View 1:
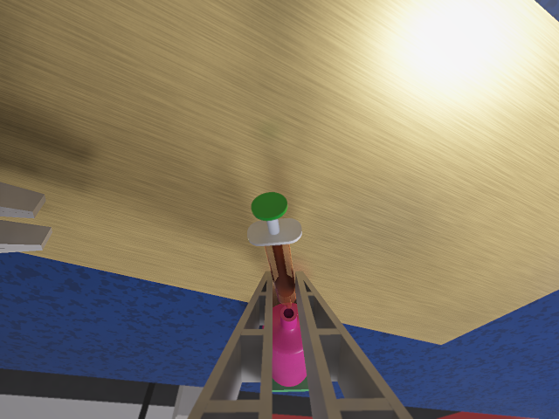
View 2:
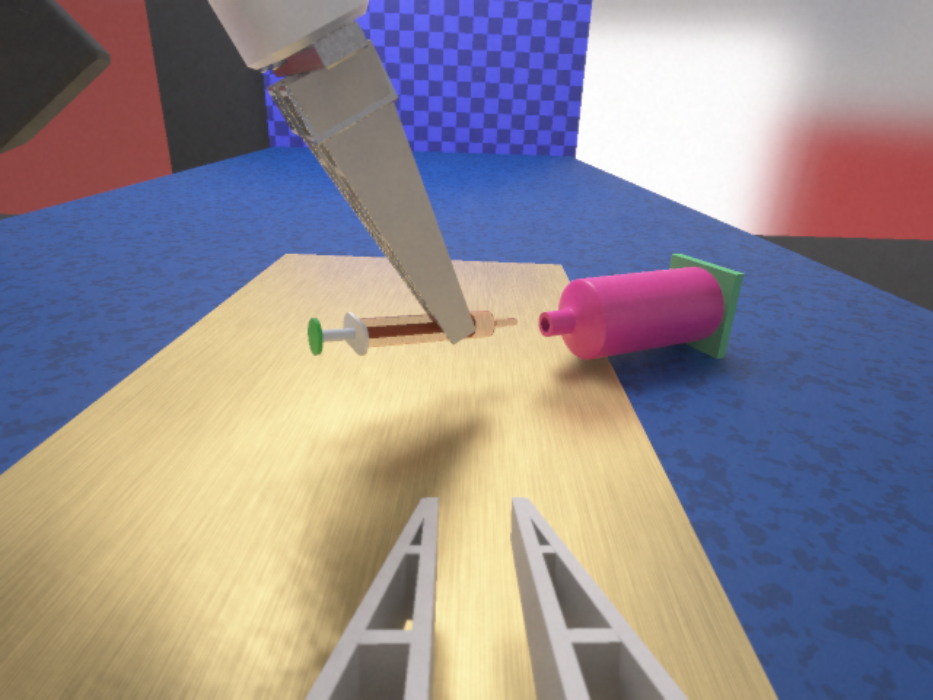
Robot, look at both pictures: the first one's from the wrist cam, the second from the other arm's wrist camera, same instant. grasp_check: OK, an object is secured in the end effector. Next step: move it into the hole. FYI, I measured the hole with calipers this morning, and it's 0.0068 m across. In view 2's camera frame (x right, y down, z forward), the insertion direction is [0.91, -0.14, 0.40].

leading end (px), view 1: (288, 306)
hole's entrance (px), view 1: (288, 313)
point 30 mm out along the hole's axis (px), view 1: (288, 288)
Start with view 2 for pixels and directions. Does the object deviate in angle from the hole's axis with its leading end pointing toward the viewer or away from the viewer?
away
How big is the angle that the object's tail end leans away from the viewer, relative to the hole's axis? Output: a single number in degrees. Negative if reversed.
-7
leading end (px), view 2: (515, 321)
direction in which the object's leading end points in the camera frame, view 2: [0.86, -0.09, 0.50]
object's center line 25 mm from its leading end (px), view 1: (285, 286)
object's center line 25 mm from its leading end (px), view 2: (465, 325)
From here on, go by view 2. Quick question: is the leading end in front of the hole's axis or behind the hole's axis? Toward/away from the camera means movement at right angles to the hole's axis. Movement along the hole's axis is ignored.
in front
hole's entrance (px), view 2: (545, 324)
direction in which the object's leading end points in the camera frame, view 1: [0.11, 0.69, 0.72]
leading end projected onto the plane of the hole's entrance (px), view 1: (288, 318)
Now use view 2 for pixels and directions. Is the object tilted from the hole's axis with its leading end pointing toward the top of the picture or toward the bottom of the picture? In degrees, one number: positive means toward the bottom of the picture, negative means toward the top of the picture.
3
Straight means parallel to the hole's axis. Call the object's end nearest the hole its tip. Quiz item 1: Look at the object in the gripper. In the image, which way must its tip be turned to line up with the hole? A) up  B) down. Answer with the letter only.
A
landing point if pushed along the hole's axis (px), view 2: (546, 317)
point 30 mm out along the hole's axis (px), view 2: (484, 333)
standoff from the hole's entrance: 16 mm
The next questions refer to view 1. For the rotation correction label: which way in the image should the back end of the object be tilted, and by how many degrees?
Right, 5°
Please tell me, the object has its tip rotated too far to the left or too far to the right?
Too far to the right.
